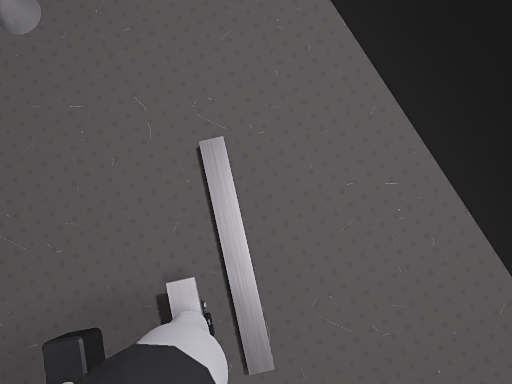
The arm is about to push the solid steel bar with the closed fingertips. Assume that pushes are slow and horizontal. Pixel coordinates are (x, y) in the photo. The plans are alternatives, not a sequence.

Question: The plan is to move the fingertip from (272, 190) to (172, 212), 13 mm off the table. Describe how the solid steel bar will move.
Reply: It slides, and turns counterclockwise by about 35° (seen from above).

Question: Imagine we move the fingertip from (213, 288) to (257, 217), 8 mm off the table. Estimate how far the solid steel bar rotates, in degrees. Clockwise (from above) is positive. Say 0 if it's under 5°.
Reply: 0

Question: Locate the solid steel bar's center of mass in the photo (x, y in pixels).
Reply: (236, 251)
